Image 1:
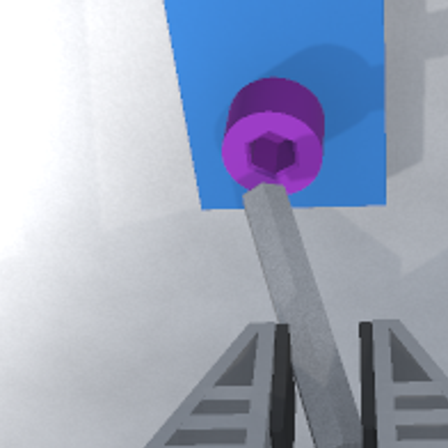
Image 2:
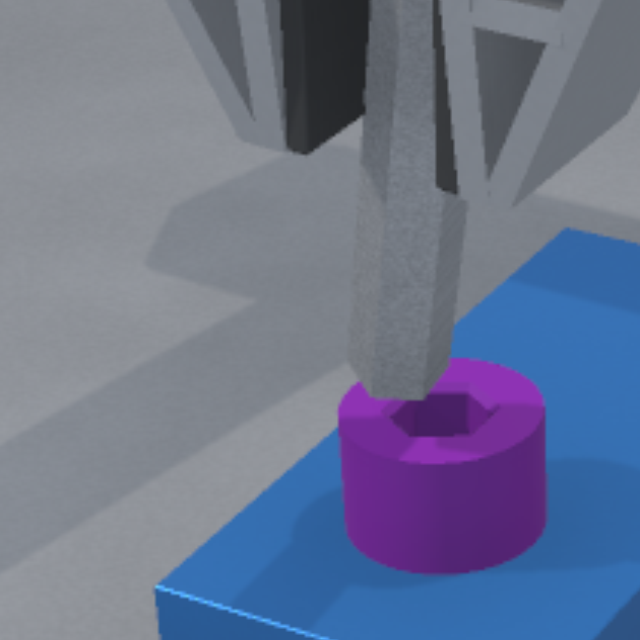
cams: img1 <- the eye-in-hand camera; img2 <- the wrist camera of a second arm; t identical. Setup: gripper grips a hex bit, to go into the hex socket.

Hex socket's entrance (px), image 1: (272, 155)
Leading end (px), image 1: (263, 195)
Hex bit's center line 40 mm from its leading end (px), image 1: (326, 398)
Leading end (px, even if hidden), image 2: (397, 367)
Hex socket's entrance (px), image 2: (440, 408)
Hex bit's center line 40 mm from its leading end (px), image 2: (427, 42)
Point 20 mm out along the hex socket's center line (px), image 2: (431, 201)
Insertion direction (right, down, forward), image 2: [0.05, 0.83, 0.56]
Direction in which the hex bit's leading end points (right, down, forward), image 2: [-0.05, 0.54, 0.84]
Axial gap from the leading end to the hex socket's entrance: 6.0 mm
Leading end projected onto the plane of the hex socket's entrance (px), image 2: (401, 427)
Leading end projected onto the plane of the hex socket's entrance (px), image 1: (266, 175)
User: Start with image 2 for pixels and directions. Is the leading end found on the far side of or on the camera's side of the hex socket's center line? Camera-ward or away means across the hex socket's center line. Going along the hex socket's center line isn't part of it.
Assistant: Camera's side
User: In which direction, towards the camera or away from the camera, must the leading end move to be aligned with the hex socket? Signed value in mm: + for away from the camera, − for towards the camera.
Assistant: 2.8
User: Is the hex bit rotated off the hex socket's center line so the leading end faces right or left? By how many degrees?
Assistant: Left, 5°
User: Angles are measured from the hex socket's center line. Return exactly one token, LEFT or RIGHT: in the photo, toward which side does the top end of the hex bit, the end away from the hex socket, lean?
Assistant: RIGHT
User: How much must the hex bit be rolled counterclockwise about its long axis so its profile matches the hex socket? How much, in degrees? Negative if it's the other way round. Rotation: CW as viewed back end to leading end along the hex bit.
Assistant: 1
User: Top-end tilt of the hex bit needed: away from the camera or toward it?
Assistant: The top end needs tilting 24° away from the camera.
